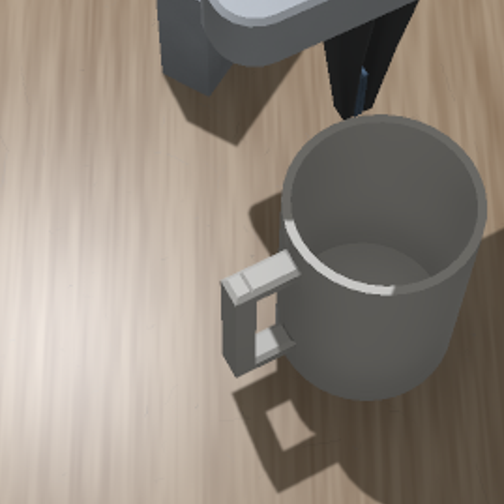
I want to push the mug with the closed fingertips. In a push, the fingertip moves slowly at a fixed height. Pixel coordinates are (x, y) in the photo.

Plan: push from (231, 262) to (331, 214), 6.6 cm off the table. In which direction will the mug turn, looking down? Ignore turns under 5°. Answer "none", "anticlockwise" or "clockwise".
clockwise

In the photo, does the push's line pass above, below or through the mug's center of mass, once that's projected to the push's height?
Above it

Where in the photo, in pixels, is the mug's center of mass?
(358, 278)
